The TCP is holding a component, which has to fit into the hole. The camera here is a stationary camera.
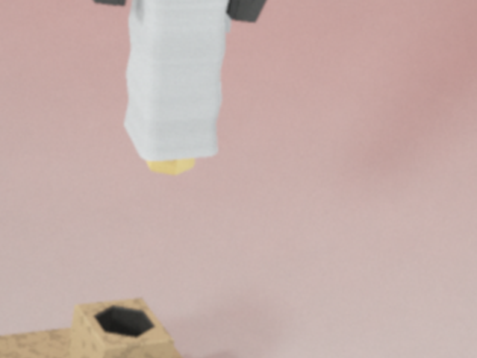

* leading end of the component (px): (168, 163)
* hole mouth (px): (124, 321)
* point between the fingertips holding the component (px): (173, 9)
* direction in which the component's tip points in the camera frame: [-0.10, 0.89, 0.44]
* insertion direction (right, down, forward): [-0.19, 0.92, 0.35]
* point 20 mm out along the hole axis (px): (139, 233)
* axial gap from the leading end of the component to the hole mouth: 0.0303 m
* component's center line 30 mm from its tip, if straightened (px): (192, 24)
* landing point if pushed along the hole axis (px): (146, 293)
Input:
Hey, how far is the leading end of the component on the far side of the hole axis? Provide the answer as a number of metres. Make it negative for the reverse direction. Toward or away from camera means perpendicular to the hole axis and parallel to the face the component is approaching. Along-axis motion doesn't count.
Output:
0.0126
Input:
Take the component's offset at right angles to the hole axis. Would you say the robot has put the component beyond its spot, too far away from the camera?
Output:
Yes
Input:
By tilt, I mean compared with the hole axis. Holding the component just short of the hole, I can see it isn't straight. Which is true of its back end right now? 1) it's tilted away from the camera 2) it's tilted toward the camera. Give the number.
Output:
2
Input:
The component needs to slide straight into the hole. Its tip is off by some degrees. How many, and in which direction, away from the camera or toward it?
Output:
5 degrees, away from the camera.
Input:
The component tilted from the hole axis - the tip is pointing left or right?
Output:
right
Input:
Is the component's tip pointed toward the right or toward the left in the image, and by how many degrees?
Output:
Toward the right, 6°
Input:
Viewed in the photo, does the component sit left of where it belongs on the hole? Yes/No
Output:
No
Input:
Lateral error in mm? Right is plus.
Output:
3.5 mm
